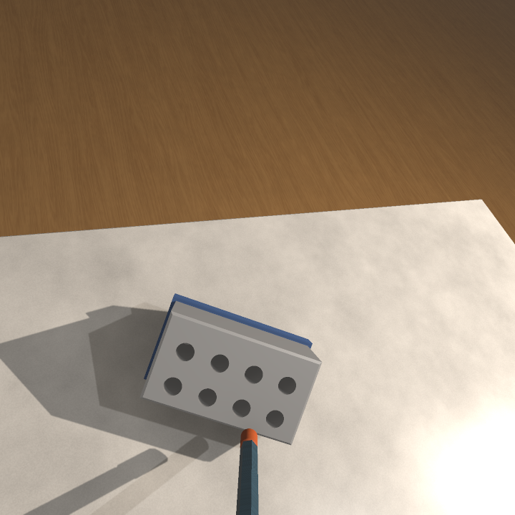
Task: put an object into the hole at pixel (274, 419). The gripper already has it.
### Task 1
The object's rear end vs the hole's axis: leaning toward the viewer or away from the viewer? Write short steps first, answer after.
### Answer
Leading end at (249, 435)
50 mm back along its center line: (247, 484)
If it were straight, that would be at (258, 484)
The difference has a component of 2.9 px toward the viewer
At about 2.02 px/mm, that's 2.9 / 2.02 = 1.4 mm
Its rear end leans asin(1.4 / 50) = 2° that way, so its leading end points away from the viewer
Answer: toward
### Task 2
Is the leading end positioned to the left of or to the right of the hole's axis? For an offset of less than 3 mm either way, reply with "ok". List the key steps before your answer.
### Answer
Leading end at (249, 435), hole at (274, 419)
Gap along the axis ≈ 1.7 mm
Pushed straight in, it lands at (248, 434)
Its miss has a component of 29.3 px to the left
Scale that way ≈ 1.7 px/mm
Offset = 29.3 / 1.7 = 17.2 mm
Answer: left
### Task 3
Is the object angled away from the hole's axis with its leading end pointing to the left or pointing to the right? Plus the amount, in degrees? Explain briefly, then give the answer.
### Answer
Leading end at (249, 435)
50 mm back along its center line: (247, 484)
If it were straight, that would be at (258, 484)
The difference has a component of 10.4 px to the left
At about 2.13 px/mm, that's 10.4 / 2.13 = 4.9 mm
Its rear end leans asin(4.9 / 50) = 6° that way, so its leading end points to the right
Answer: right, 6°
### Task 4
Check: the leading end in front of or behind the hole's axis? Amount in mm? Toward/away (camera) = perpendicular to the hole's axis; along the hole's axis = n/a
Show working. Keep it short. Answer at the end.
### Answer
Leading end at (249, 435), hole at (274, 419)
Gap along the axis ≈ 1.7 mm
Pushed straight in, it lands at (248, 434)
Its miss has a component of 7.1 px away from the viewer
Scale that way ≈ 1.63 px/mm
Offset = 7.1 / 1.63 = 4.4 mm
Answer: behind, 4.4 mm
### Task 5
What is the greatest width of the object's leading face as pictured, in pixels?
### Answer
13 px
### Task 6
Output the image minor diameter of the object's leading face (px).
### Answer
13 px
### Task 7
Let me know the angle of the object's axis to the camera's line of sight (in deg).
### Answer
25°
